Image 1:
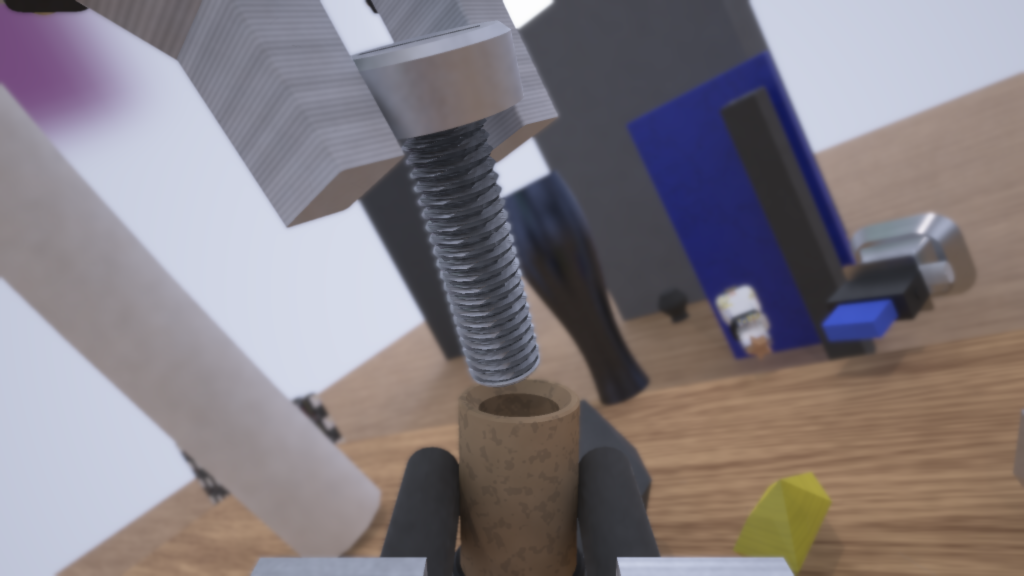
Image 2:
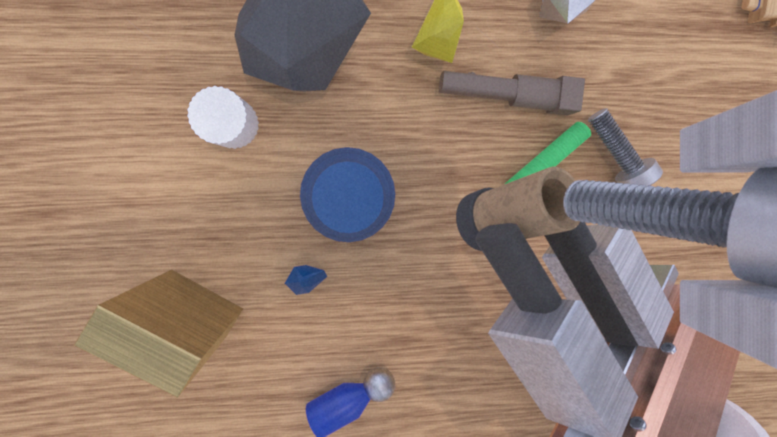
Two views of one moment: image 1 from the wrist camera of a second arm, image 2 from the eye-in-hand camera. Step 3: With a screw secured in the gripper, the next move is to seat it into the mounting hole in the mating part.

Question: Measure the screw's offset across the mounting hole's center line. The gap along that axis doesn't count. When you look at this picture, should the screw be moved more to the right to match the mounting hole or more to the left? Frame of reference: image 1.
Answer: right
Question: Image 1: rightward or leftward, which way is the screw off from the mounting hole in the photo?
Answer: leftward
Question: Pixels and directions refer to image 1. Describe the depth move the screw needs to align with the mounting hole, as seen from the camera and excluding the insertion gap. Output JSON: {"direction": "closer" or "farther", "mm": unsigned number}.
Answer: {"direction": "farther", "mm": 1}
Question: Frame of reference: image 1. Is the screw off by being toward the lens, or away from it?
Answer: Toward the lens, 1 mm.
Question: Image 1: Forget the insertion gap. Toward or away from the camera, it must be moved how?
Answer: Away from the camera
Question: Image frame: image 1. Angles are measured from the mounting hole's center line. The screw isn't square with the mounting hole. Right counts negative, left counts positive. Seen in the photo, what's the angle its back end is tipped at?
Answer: 12°
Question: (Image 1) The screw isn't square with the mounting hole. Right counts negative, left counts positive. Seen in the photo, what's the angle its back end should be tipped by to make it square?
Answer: -12°
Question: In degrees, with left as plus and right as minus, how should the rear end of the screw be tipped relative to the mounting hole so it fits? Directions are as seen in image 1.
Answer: -12°
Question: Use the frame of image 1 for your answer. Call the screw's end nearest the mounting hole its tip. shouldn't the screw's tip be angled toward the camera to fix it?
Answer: yes
